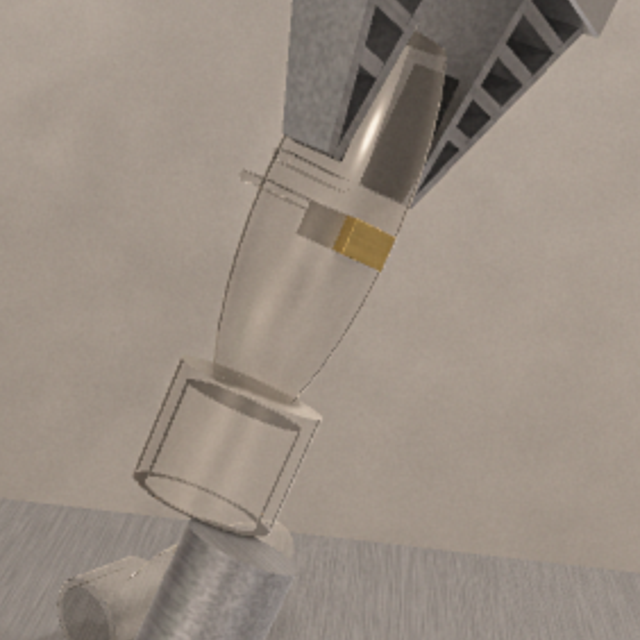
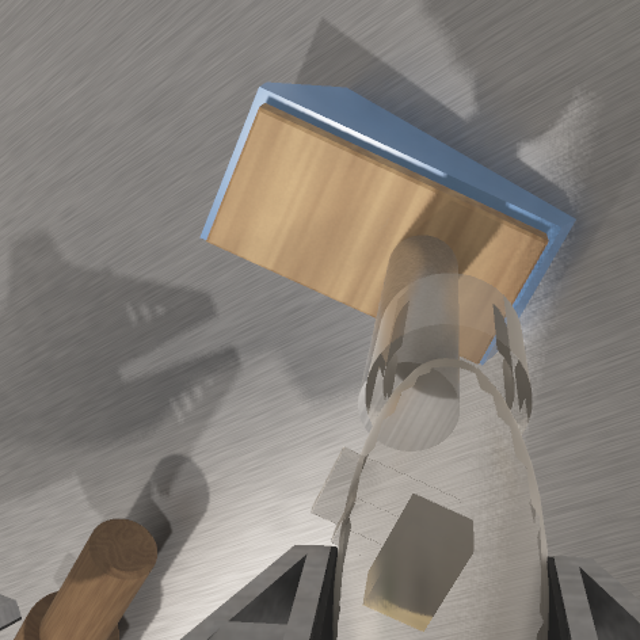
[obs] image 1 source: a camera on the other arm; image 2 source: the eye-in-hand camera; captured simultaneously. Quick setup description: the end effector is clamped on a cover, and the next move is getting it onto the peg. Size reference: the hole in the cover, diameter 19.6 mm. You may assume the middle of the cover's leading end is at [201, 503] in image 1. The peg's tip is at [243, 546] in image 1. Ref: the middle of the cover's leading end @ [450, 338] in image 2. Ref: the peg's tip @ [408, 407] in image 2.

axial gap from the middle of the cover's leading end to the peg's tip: 0 mm
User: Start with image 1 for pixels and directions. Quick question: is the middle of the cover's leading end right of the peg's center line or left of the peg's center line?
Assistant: left
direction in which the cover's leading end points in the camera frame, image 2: [0.11, -0.31, 0.94]
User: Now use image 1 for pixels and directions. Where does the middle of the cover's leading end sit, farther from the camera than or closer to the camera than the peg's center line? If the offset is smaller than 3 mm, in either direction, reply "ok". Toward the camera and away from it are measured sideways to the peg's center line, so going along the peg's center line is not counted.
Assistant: farther
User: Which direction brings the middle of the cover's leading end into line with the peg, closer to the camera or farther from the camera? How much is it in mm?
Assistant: 13 mm closer
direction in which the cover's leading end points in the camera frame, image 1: [-0.40, 0.88, 0.24]
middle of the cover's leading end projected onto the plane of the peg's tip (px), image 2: [450, 337]
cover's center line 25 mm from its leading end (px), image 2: [447, 417]
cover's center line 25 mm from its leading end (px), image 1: [264, 359]
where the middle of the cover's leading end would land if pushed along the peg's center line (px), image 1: [200, 505]
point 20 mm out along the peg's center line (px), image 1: [299, 426]
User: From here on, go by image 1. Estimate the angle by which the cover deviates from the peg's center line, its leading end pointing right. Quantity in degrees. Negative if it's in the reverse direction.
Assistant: 1.1
